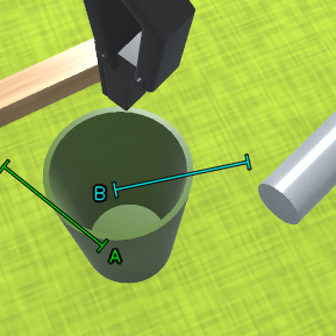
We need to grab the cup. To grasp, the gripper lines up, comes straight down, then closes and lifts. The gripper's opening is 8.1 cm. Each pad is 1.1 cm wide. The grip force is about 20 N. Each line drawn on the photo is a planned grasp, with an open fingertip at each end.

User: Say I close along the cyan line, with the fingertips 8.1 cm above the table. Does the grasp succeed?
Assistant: Yes
